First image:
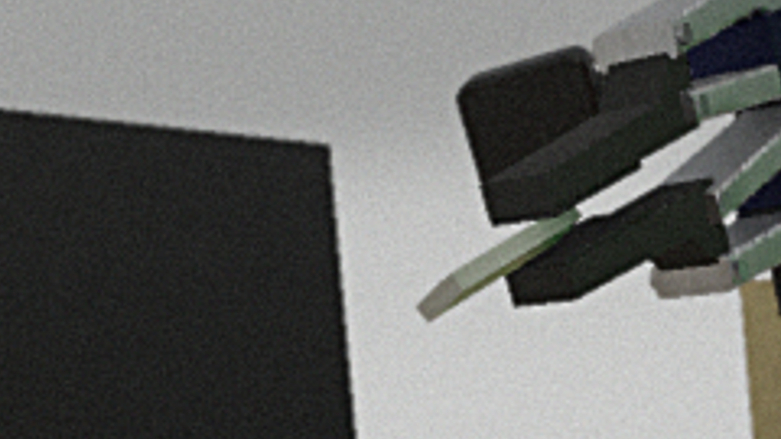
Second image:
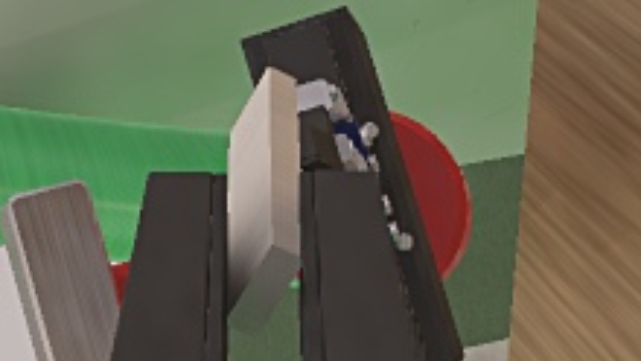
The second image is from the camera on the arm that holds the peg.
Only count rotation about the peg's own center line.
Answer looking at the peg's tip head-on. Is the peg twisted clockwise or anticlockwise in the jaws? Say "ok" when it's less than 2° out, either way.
anticlockwise

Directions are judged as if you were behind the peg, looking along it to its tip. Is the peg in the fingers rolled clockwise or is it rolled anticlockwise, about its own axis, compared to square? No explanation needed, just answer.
clockwise

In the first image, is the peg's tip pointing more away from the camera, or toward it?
toward

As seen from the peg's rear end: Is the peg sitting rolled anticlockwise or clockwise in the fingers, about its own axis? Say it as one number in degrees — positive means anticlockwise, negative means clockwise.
-28
